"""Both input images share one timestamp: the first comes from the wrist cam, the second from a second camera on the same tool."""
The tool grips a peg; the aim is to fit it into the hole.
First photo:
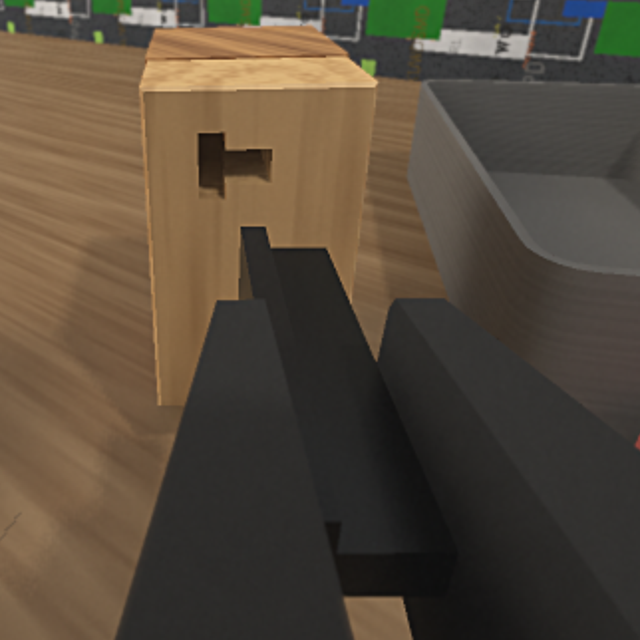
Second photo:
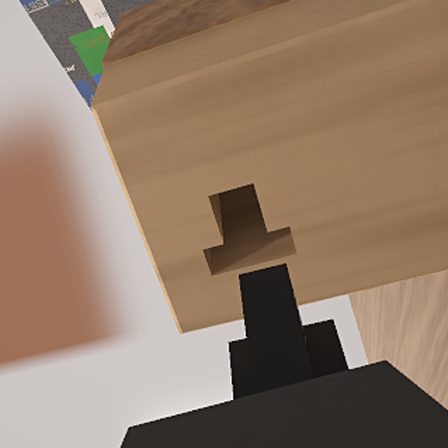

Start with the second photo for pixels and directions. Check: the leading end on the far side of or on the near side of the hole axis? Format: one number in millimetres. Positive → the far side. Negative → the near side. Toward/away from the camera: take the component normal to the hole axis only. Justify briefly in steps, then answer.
The second photo: leading end at (274,312), hole at (242,228)
The first photo: leading end at (281,263), hole at (234,167)
Let g be the gap along the axis, d the offset away from the second photo's camera, and s the offset to the right in the second photo
s ≈ 2.0 mm
In the second photo it looks 8.5 mm out along the axis: 0.48 g + 0.87 d - 0.02 s = 8.5
In the first photo it looks 12.7 mm out along the axis: 0.39 g - 0.27 d + 0.88 s = 12.7
Solving: g = 25.2 mm, d = -4.1 mm
Final answer: -4.1
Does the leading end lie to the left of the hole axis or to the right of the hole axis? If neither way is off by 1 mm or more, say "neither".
right
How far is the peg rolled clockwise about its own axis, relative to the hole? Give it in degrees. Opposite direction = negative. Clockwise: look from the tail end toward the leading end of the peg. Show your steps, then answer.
Across its leading end, its midline runs from (222,324) to (328,300)
Matched to the hole, that would run from (222,324) to (328,299)
So it's rolled about 1° clockwise
Final answer: 1
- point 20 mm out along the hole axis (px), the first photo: (246,226)
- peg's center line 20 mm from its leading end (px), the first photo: (315,384)
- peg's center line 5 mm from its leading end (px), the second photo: (280,344)
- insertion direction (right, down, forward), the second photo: [0.08, -0.51, 0.85]
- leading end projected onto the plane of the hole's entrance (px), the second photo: (252,198)
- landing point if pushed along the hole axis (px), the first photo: (258,180)
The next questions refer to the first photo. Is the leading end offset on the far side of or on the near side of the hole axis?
far side
